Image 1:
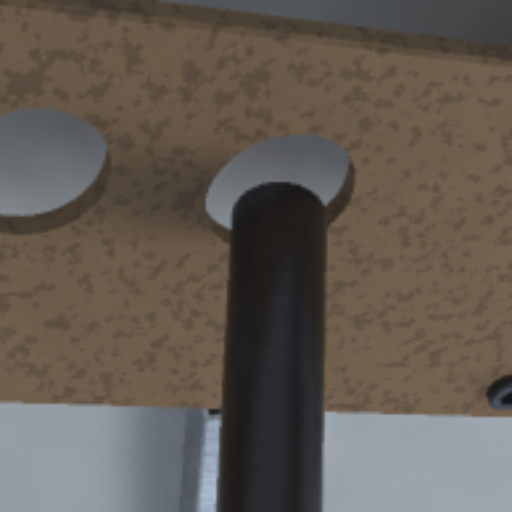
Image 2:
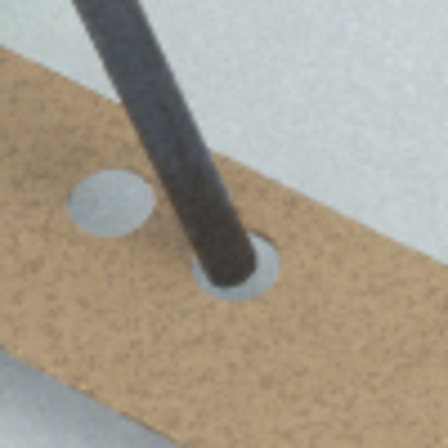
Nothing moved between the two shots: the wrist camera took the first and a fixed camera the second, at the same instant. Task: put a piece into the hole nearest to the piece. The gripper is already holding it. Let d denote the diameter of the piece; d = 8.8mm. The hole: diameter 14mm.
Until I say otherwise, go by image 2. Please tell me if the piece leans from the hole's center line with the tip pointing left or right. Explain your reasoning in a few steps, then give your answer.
Tip at (231, 264)
50 mm back along its center line: (134, 60)
If it were straight, that would be at (217, 76)
The difference has a component of 82.5 px left
At about 6.97 px/mm, that's 82.5 / 6.97 = 11.8 mm
Its rear end leans asin(11.8 / 50) = 14° that way, so its tip points right
So: right
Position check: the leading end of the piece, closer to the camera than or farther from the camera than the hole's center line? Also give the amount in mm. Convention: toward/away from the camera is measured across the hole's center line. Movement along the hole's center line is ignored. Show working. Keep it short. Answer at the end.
Image 2: tip at (231, 264), hole at (236, 263)
Image 1: tip at (279, 218), hole at (280, 195)
Let g be the gap along the axis, d the offset away from image 2's camera, and s the offset to the right in image 2
s ≈ -0.8 mm
In image 2 it looks -0.2 mm out along the axis: 0.53 g + 0.85 d = -0.2
In image 1 it looks 1.9 mm out along the axis: 0.74 g - 0.68 d - 0.02 s = 1.9
Solving: g = 1.5 mm, d = -1.2 mm
So: 1.2 mm closer
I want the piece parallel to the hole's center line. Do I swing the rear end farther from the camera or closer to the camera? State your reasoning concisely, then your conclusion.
Tip at (231, 264)
50 mm back along its center line: (134, 60)
If it were straight, that would be at (217, 76)
The difference has a component of 28.6 px farther from the camera
At about 5.67 px/mm, that's 28.6 / 5.67 = 5.0 mm
Its rear end leans asin(5.0 / 50) = 6° that way, so its tip points closer to the camera
So: closer
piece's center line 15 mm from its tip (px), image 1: (274, 346)
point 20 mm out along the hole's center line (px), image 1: (334, 367)
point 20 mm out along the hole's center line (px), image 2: (231, 191)
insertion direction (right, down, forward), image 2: [0.04, 0.66, 0.75]
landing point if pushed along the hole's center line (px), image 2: (231, 269)
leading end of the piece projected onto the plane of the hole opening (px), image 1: (275, 206)
